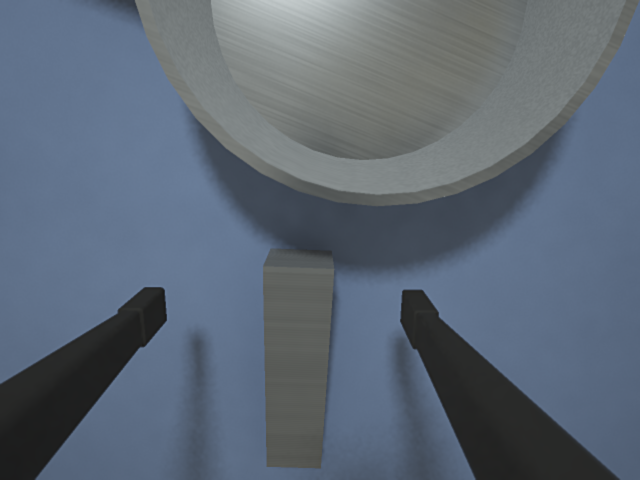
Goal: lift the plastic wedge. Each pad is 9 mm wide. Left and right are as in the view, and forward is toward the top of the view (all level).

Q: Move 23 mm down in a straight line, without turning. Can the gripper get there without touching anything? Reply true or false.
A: true
